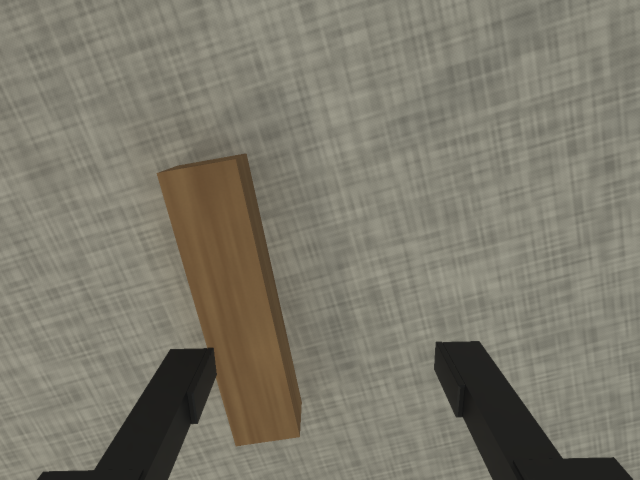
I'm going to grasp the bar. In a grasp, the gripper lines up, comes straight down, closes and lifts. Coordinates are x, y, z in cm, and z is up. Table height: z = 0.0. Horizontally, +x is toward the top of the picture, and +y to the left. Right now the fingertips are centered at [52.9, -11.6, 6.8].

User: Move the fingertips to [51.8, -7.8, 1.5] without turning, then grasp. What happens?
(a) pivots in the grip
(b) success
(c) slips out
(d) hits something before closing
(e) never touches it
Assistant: b

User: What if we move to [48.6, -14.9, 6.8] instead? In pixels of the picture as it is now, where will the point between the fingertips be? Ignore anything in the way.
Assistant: [407, 453]

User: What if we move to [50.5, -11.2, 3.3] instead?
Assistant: [312, 360]

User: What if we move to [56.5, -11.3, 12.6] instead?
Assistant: [311, 367]

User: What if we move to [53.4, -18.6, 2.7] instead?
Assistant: [477, 295]

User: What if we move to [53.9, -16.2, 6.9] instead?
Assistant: [454, 333]

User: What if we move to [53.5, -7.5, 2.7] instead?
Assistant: [230, 293]

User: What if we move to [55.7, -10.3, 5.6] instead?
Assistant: [286, 271]
